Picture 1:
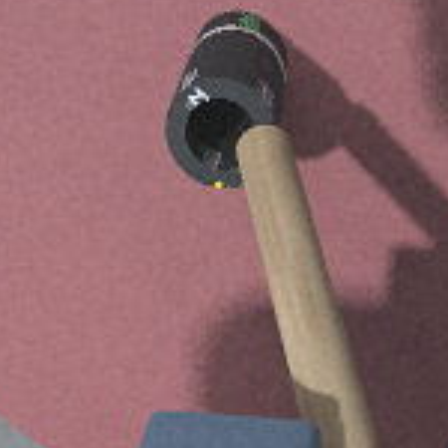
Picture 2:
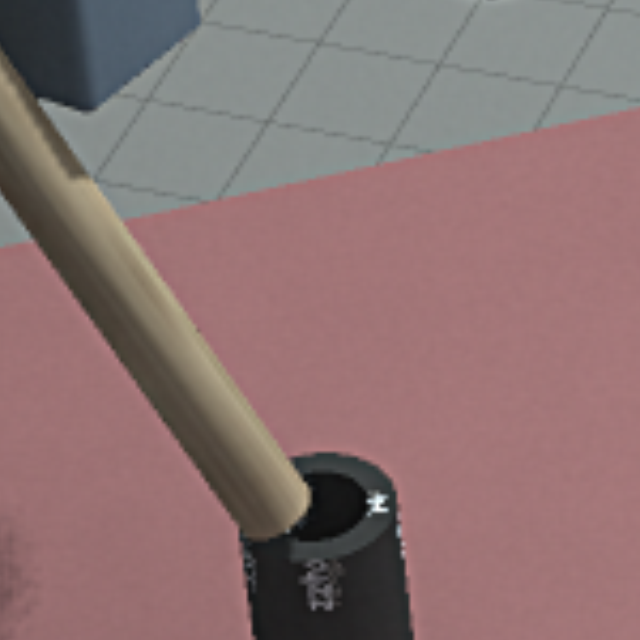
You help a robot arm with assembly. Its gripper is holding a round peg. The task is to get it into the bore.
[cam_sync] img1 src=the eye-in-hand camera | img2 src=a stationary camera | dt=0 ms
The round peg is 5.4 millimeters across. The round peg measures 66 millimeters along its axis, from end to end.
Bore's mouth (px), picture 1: (221, 135)
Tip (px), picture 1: (263, 148)
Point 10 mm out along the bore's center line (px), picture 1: (210, 174)
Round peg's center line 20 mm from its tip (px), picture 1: (303, 296)
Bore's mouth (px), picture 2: (316, 506)
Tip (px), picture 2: (274, 509)
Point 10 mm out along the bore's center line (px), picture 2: (302, 397)
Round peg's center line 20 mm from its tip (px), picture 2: (137, 315)
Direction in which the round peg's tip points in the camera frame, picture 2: [0.39, 0.72, 0.57]
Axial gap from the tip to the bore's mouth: 3.3 mm
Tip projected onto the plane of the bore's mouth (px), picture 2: (279, 545)
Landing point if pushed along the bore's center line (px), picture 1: (265, 136)
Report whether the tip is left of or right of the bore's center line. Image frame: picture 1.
Right
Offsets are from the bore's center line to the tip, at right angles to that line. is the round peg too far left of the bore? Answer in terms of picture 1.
no
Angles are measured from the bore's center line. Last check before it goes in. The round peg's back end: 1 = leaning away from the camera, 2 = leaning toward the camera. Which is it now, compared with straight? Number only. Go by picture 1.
1
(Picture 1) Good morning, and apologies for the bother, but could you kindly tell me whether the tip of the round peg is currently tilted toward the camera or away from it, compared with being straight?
Toward
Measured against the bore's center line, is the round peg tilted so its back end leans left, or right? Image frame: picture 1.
Right
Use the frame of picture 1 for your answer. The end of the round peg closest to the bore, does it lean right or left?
It leans left.
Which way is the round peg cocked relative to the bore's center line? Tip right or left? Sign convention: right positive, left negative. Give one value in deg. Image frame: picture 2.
21.6
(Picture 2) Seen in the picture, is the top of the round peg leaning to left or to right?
left
